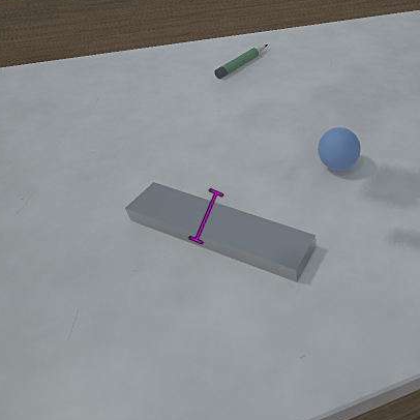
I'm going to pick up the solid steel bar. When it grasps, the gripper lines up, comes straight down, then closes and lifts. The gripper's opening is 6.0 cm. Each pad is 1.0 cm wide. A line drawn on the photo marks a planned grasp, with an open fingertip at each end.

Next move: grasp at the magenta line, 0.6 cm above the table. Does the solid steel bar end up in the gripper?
No
